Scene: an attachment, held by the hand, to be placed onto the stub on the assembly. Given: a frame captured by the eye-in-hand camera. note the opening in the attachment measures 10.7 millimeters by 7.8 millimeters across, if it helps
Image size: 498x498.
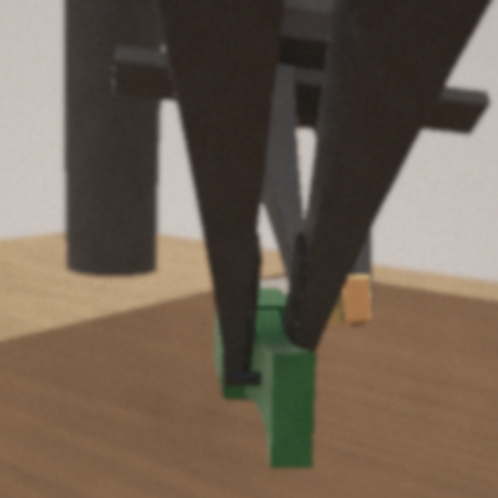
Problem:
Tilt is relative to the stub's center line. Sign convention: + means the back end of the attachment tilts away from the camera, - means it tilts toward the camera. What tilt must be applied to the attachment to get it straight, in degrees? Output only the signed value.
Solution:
+13
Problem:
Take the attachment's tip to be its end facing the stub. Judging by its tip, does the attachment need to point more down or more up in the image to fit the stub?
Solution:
down
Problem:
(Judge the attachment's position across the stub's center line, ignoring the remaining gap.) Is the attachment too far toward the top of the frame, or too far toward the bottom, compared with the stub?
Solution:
Too far toward the bottom
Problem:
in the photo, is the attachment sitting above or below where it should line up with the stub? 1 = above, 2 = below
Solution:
2
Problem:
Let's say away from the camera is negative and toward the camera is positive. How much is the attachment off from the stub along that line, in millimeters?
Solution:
+27 mm
